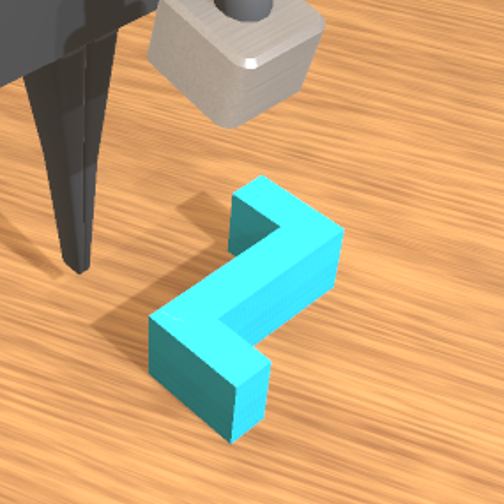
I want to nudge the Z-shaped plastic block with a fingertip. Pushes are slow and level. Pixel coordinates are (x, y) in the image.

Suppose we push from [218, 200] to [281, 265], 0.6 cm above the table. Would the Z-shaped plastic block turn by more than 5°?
Yes
